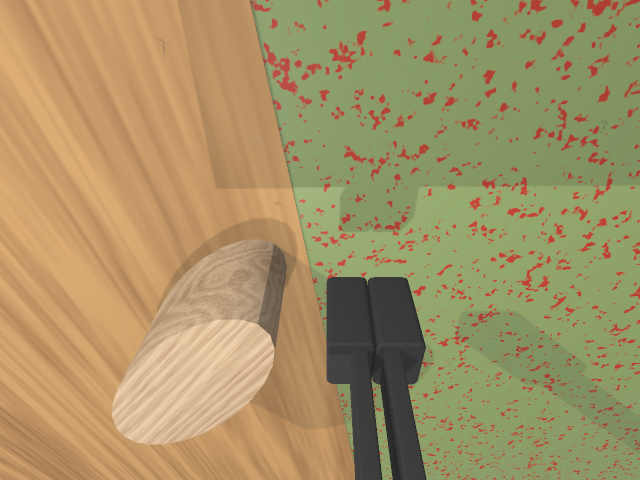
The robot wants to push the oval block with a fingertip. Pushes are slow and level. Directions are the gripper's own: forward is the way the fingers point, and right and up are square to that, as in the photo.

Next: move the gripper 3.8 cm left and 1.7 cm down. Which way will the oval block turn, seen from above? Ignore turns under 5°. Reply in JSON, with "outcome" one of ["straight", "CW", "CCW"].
{"outcome": "CCW"}

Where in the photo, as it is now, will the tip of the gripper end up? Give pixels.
(234, 338)

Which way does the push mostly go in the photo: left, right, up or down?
left

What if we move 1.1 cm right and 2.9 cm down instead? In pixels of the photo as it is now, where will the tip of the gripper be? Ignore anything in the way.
(396, 363)

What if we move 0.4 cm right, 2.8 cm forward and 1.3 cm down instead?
(368, 267)

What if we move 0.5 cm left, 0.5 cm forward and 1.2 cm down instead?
(346, 314)

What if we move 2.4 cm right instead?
(456, 296)

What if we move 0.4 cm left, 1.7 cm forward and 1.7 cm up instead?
(349, 209)
